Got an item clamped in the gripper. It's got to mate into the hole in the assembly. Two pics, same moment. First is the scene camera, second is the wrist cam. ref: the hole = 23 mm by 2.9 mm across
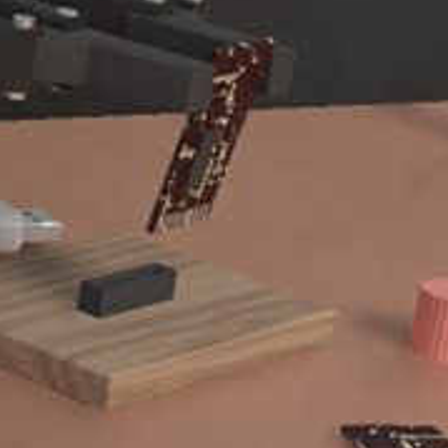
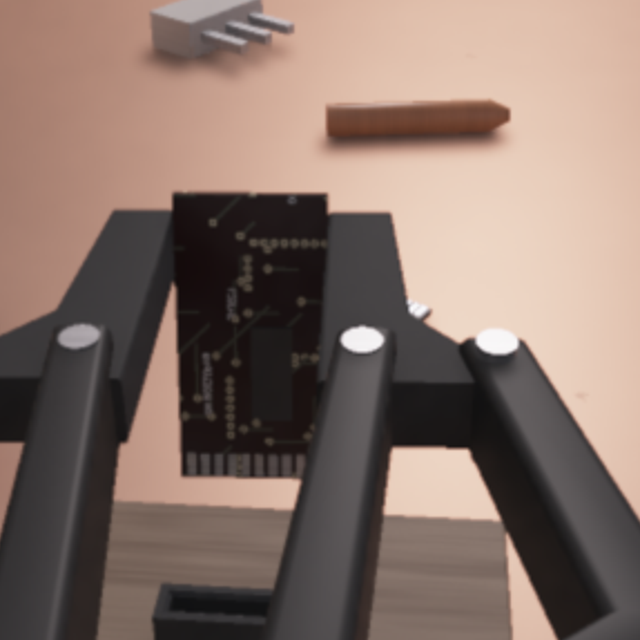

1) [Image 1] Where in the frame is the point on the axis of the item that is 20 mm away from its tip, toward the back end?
x=207, y=143
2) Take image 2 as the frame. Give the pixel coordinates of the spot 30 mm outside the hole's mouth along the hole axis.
x=237, y=444
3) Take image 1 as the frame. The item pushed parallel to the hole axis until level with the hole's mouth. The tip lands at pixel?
x=166, y=289
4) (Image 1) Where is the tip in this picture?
x=176, y=224
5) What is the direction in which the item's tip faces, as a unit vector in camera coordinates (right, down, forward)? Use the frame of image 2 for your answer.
[-0.01, 0.96, 0.28]
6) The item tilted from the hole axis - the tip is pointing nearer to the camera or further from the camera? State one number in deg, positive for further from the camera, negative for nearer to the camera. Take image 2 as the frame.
-13
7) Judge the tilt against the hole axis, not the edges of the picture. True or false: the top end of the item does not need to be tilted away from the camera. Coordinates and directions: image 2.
True
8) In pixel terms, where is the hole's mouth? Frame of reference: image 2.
x=246, y=605
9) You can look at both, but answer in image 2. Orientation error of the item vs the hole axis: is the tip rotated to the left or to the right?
Left
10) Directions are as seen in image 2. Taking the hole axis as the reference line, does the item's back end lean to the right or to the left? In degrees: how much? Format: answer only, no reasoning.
2° right
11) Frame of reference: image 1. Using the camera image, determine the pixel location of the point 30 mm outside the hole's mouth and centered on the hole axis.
x=149, y=145
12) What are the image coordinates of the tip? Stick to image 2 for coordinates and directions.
x=254, y=476
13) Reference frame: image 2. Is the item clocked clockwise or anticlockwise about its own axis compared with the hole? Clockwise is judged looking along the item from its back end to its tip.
Anticlockwise
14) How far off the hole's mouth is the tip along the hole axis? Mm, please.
15.0 mm
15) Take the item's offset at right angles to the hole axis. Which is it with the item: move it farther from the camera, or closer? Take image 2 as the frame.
Move it closer to the camera, 10.6 mm.
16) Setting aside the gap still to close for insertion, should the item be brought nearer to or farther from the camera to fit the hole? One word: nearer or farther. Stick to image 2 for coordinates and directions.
nearer
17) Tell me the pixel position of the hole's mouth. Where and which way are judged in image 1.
x=130, y=275
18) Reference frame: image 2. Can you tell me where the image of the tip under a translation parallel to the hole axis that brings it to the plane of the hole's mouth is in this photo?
x=258, y=551
